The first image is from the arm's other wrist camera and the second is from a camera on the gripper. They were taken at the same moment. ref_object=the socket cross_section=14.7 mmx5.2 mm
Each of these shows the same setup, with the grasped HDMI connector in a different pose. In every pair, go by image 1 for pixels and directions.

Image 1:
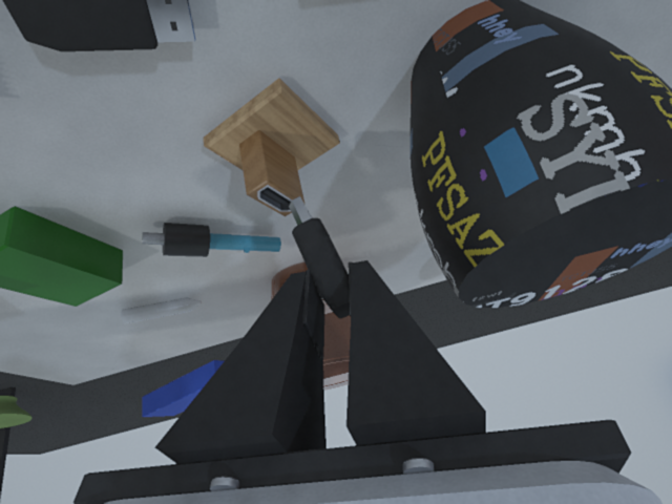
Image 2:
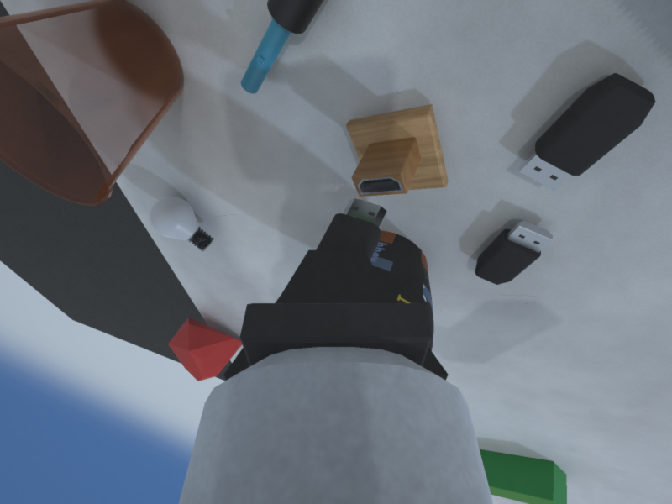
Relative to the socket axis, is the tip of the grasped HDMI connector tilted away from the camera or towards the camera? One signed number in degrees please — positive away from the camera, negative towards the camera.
-3

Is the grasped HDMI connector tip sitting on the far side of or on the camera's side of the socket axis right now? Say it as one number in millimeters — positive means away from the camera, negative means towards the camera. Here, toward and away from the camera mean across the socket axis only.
0.8

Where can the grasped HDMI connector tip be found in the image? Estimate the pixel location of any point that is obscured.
[299, 209]

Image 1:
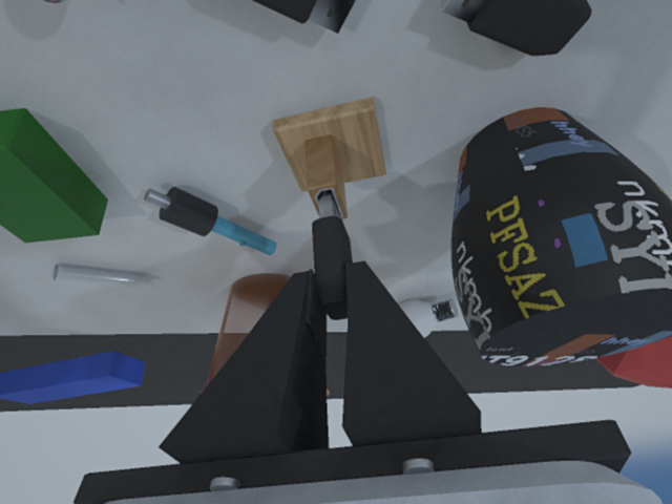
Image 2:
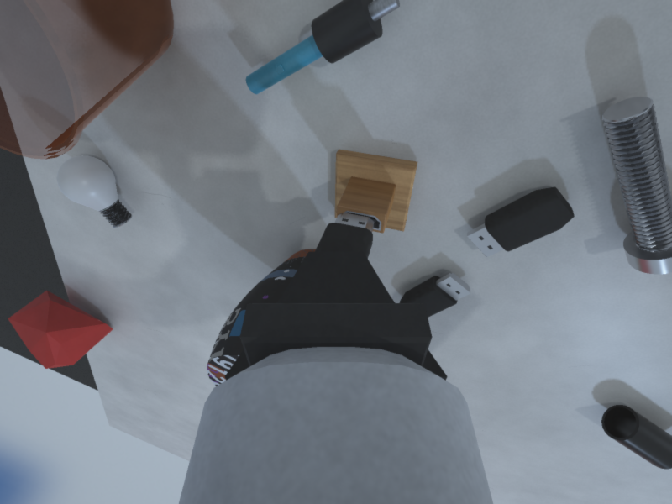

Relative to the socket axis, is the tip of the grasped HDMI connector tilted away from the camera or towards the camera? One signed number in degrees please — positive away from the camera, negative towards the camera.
0

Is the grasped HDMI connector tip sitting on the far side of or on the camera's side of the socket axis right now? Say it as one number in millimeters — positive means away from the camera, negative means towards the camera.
1.6

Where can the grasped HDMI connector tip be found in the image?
[329, 208]

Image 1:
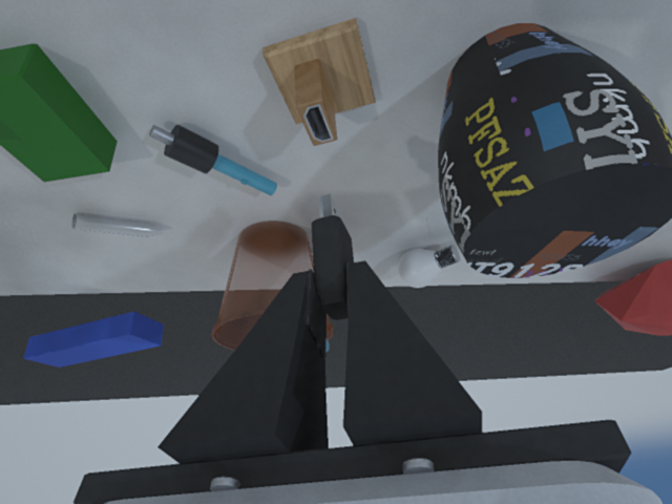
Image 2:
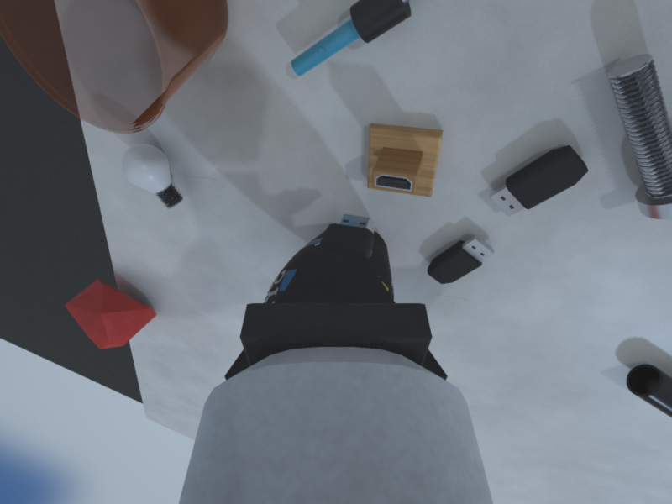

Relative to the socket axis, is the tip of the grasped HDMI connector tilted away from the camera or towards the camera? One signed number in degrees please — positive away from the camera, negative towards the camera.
0

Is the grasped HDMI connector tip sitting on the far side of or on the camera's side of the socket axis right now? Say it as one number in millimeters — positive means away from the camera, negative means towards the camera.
7.9

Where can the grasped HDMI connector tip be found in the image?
[330, 207]

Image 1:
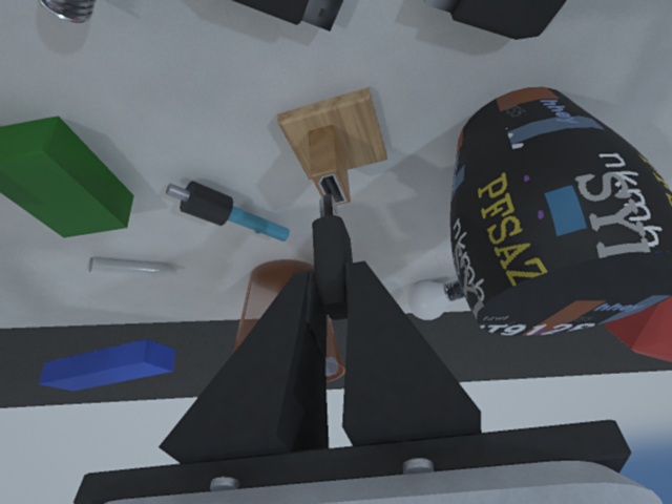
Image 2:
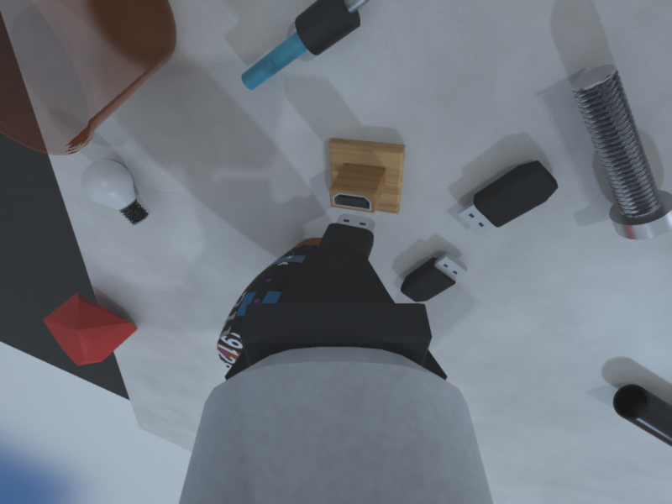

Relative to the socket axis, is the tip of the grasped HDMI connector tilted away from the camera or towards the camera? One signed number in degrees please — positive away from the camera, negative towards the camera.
0

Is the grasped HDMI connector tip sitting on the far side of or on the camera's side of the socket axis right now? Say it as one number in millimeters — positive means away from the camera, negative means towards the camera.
-5.1

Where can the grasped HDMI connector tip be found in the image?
[329, 207]

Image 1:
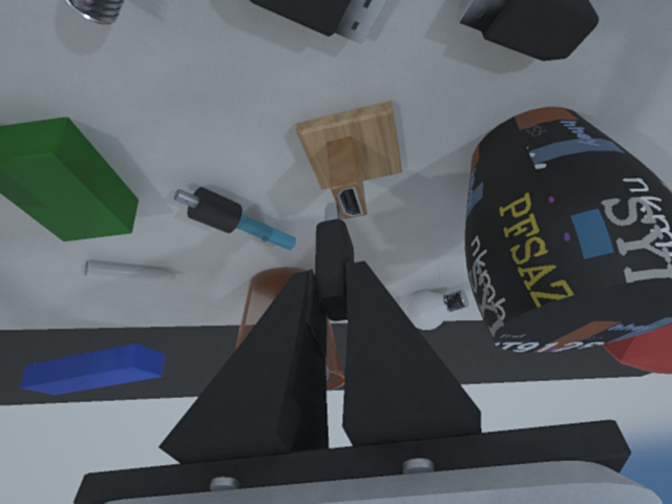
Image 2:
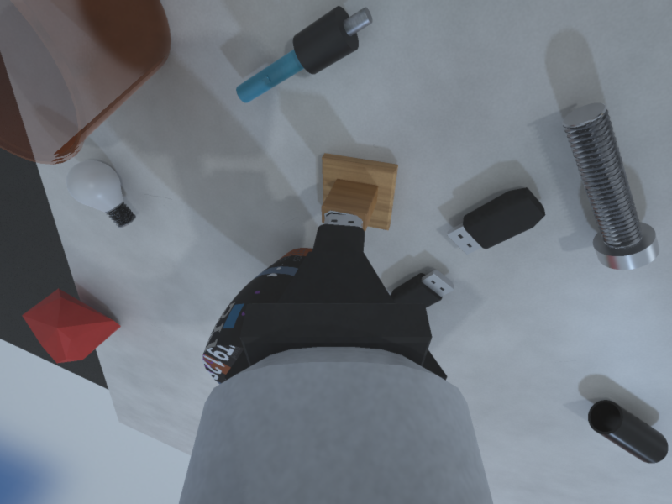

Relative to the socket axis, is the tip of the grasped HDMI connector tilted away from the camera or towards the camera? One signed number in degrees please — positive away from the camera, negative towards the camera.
10

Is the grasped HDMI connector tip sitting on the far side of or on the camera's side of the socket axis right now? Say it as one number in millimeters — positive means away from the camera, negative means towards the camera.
-1.0

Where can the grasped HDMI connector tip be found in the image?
[335, 217]

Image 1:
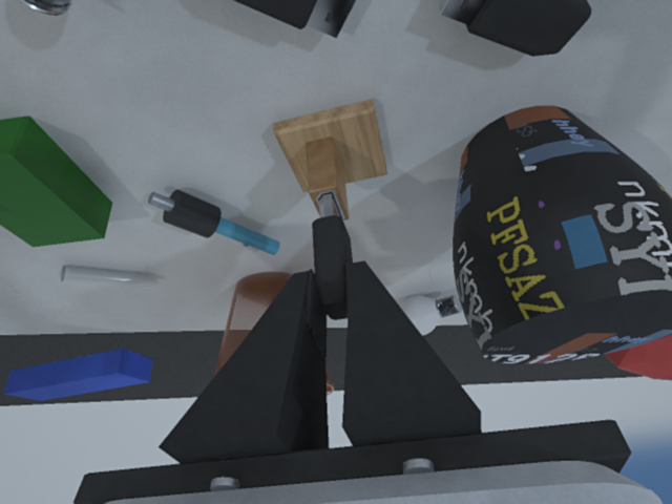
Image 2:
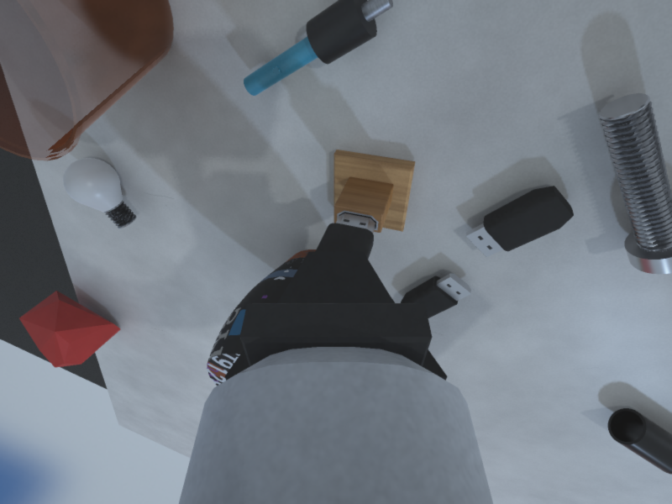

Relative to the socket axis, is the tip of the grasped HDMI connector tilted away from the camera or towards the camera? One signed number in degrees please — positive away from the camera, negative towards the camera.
0

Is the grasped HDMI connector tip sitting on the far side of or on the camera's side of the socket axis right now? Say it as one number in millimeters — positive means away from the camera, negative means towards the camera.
0.0

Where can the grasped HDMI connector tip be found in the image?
[329, 207]
